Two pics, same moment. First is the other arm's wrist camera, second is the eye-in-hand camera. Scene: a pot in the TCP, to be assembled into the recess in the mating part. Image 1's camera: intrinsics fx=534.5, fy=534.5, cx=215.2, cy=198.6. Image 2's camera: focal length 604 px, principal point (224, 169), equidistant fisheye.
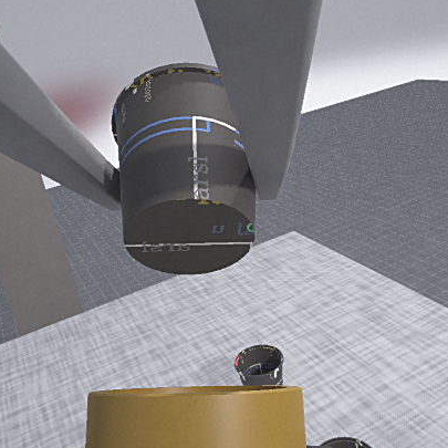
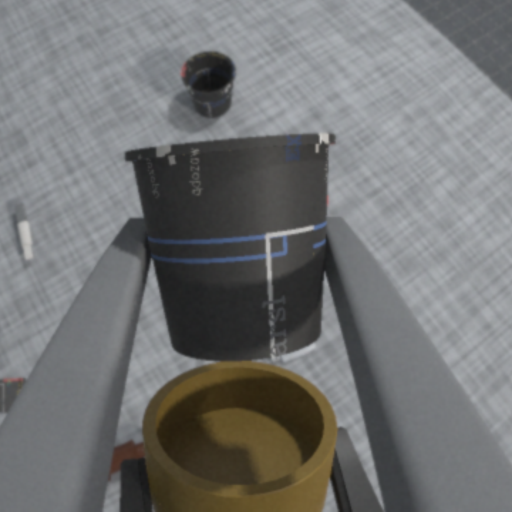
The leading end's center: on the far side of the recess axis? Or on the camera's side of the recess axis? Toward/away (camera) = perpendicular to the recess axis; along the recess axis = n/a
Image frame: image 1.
camera's side
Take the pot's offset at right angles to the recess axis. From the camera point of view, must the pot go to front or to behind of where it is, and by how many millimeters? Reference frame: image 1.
To behind, 9 mm
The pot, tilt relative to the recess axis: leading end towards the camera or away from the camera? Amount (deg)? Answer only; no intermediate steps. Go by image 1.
22.0° towards
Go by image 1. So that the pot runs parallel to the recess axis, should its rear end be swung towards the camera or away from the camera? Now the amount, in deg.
22.0° towards
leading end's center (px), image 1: (189, 240)
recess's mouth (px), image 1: (195, 389)
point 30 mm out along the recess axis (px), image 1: (194, 269)
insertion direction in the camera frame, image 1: [0.02, 0.95, -0.30]
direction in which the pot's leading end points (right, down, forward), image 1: [0.04, 0.77, -0.64]
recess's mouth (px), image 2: (239, 420)
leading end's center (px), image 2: (246, 337)
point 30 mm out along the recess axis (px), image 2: (241, 332)
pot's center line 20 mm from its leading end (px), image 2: (238, 248)
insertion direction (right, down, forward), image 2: [0.00, 0.93, 0.37]
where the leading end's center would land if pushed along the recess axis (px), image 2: (243, 445)
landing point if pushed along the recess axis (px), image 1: (190, 390)
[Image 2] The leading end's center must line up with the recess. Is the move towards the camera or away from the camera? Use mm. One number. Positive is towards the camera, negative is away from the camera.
-9
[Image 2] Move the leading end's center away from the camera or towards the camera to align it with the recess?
away
